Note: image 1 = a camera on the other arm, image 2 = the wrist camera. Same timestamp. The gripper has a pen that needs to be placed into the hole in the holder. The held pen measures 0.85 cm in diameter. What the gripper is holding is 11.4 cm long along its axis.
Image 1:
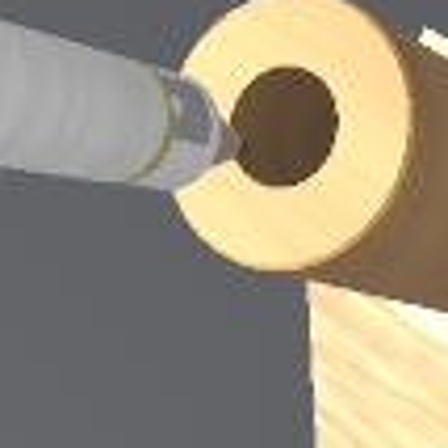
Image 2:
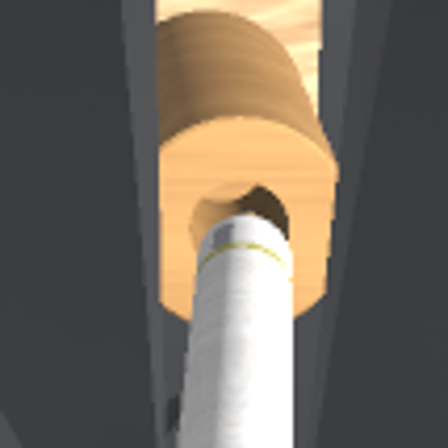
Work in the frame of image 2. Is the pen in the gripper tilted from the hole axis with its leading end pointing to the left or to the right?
right

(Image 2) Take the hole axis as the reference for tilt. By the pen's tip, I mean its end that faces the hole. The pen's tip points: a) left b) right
b

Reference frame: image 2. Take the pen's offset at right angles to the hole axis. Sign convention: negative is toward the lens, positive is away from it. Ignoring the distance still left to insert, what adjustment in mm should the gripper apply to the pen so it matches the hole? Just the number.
2.7

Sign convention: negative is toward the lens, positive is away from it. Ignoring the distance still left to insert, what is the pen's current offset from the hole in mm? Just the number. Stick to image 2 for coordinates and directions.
-2.7

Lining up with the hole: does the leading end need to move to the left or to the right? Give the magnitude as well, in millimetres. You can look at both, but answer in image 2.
left, 1.1 mm

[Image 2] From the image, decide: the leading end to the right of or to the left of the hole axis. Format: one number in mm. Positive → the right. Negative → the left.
1.1

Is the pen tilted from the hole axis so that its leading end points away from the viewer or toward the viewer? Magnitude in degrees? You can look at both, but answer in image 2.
away, 3 degrees

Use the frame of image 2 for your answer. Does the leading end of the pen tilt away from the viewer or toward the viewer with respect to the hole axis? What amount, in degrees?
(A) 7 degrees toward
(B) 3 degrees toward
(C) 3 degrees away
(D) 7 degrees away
C
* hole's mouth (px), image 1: (282, 126)
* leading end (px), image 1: (243, 148)
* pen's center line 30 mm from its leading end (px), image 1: (57, 106)
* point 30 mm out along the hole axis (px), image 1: (81, 46)
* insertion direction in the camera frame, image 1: [0.49, 0.30, 0.82]
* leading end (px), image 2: (246, 212)
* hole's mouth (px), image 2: (239, 228)
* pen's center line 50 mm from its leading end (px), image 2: (237, 420)
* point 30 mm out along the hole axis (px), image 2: (271, 349)
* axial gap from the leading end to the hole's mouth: 3.1 mm
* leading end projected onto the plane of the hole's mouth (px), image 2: (243, 201)
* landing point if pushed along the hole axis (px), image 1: (261, 155)

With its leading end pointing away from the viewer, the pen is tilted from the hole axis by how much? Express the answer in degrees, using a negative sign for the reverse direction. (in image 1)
6

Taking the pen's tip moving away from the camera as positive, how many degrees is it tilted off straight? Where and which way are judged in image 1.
6°
